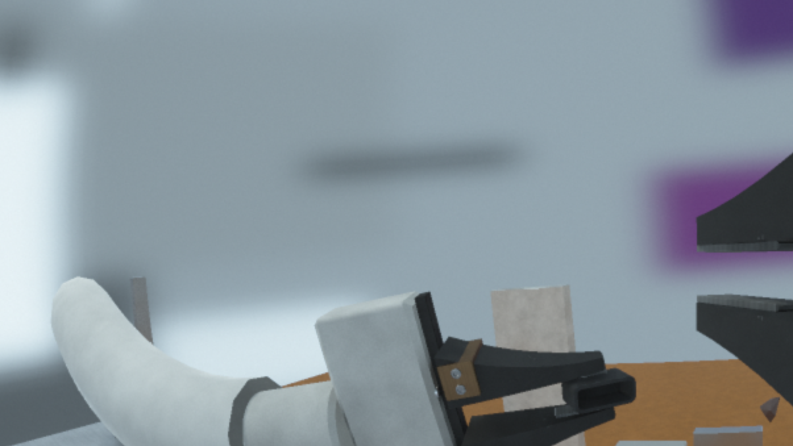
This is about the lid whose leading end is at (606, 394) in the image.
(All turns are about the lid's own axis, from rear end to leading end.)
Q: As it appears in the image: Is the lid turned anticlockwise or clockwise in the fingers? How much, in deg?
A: clockwise, 9 degrees
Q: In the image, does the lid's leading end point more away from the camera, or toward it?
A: toward
